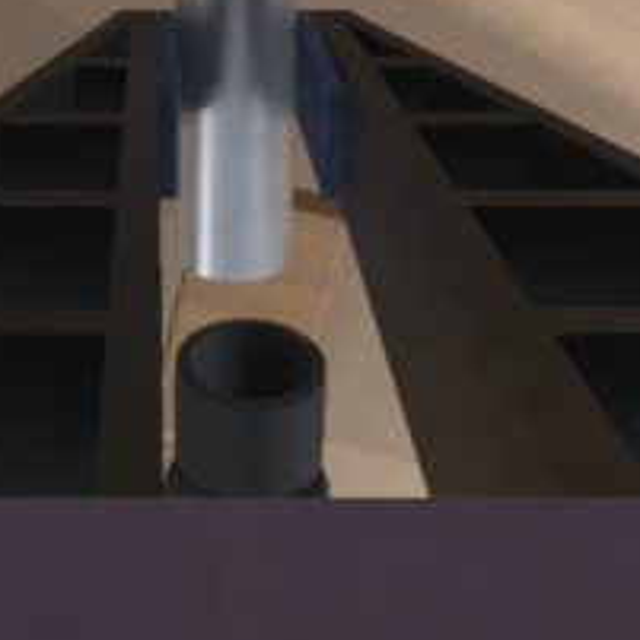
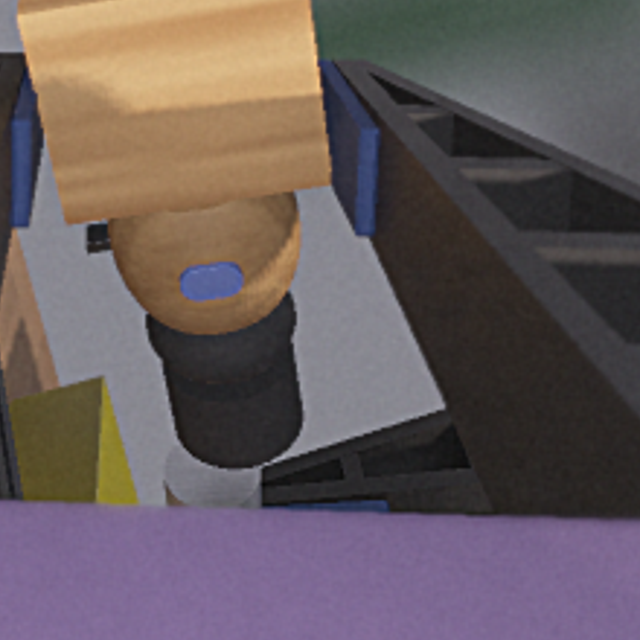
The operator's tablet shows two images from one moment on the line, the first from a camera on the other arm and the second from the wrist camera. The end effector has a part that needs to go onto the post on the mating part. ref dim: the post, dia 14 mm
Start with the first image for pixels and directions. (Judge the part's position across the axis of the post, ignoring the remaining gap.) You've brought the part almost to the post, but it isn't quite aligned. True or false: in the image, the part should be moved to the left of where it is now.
True
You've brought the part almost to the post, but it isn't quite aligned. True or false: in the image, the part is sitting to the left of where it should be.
False
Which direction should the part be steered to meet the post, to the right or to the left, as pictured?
It should be steered to the left.
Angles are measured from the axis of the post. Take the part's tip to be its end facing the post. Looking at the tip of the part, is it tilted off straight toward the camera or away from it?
Toward
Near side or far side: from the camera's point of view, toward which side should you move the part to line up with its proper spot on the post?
Far side
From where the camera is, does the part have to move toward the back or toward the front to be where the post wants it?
back
